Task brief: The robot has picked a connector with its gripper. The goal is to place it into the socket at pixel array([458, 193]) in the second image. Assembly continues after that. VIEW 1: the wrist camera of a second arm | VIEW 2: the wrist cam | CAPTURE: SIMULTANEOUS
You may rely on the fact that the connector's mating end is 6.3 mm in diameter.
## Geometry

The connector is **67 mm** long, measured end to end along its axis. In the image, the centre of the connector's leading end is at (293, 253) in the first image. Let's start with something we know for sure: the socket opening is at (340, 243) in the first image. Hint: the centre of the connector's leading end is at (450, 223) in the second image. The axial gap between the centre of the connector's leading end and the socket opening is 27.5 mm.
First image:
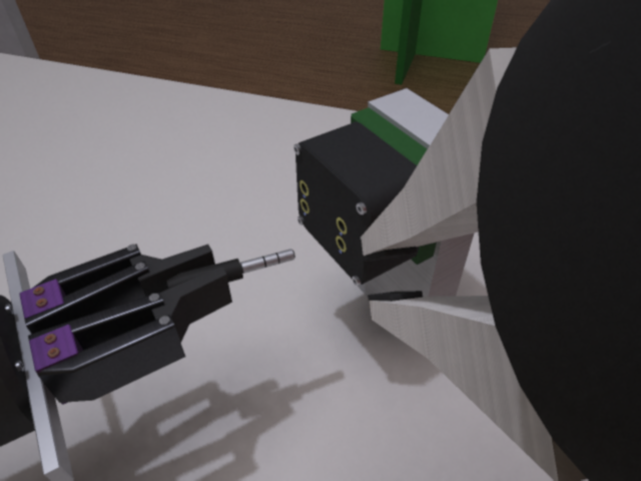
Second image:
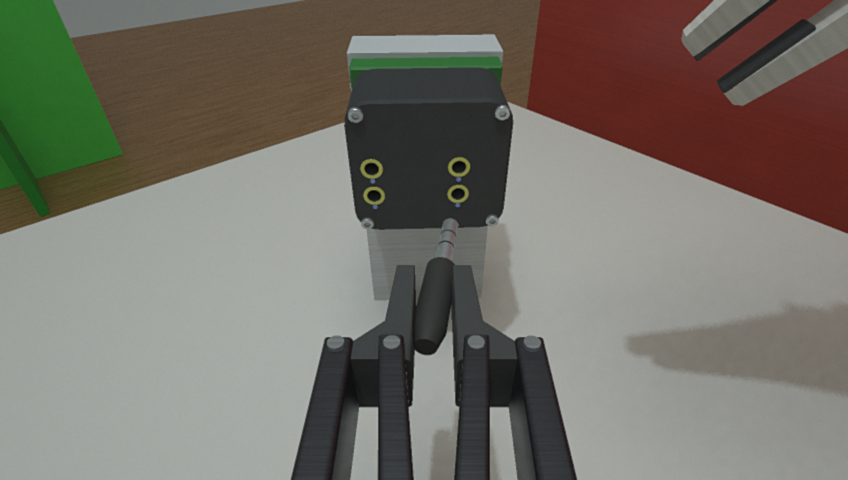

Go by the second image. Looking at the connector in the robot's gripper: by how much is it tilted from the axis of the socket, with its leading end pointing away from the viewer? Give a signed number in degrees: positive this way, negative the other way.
4
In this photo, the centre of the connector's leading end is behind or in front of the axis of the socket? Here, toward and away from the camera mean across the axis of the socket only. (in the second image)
in front
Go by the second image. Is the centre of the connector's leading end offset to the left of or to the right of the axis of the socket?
left
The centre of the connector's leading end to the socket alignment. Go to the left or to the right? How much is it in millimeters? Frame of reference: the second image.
4.9 mm right
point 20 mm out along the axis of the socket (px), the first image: (310, 258)
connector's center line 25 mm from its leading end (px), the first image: (249, 265)
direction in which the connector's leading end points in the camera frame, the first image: [0.92, -0.24, 0.30]
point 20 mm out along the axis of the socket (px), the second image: (461, 219)
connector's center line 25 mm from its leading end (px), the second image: (443, 260)
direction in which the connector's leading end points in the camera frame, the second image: [0.14, -0.58, 0.80]
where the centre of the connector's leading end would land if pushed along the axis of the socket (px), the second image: (446, 188)
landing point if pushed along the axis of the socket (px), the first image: (335, 234)
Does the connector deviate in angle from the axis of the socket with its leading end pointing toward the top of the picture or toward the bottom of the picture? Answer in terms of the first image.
down
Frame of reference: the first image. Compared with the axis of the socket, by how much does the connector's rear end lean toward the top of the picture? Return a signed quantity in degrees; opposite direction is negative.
10
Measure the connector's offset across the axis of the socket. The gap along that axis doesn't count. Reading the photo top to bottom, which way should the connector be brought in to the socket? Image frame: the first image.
Toward the bottom
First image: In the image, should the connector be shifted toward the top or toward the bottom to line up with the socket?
Toward the bottom
